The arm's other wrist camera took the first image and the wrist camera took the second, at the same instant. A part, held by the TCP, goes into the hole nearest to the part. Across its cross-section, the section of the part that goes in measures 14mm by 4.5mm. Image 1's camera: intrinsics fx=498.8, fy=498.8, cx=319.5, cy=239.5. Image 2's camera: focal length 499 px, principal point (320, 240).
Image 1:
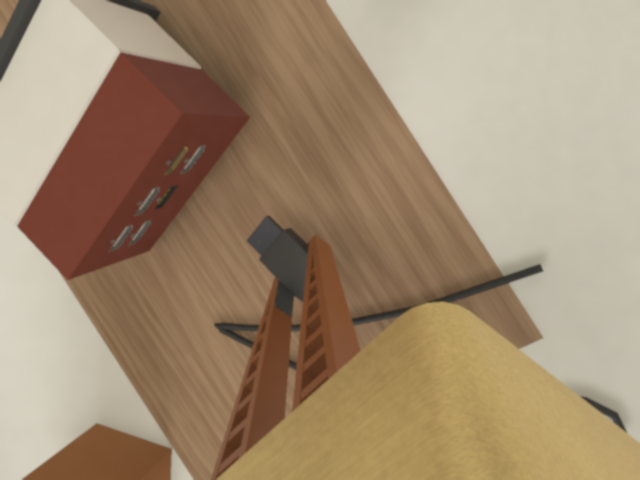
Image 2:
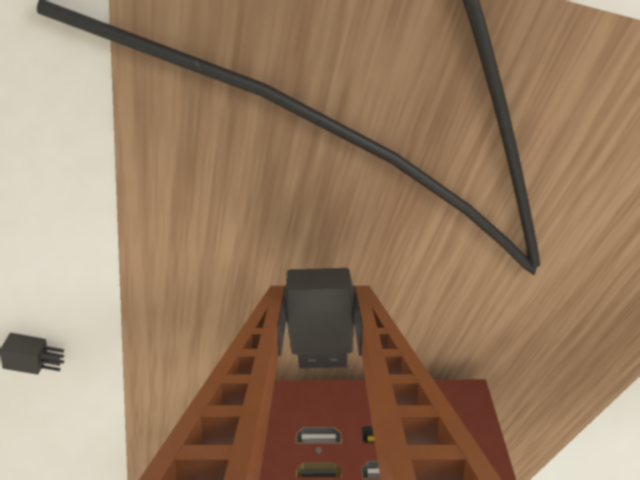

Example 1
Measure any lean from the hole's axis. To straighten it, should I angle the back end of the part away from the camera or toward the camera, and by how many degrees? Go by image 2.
Away from the camera, 3 degrees
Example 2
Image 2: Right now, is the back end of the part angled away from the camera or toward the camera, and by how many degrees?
Toward the camera, 3 degrees
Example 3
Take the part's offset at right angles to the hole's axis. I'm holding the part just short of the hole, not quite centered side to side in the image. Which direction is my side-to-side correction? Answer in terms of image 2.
Leftward.
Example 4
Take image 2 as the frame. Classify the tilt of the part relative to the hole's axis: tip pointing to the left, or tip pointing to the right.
right
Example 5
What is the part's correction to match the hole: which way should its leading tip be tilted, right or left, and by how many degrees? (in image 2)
Left, 2 degrees
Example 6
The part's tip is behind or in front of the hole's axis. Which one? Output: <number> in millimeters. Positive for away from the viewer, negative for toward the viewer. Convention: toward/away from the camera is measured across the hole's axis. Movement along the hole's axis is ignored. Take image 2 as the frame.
1.5
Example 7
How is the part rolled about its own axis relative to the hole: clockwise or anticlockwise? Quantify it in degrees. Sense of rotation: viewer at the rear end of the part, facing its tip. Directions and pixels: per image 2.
0°
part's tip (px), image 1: (258, 227)
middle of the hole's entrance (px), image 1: (193, 159)
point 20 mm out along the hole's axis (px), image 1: (228, 193)
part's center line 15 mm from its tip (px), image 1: (284, 253)
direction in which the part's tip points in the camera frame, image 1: [-0.71, -0.69, 0.15]
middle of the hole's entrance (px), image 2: (318, 435)
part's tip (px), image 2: (323, 361)
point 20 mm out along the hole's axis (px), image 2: (317, 401)
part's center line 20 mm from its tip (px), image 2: (320, 318)
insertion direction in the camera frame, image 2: [0.01, 0.77, 0.63]
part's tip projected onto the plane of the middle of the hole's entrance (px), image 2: (323, 430)
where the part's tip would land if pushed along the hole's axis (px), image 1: (193, 162)
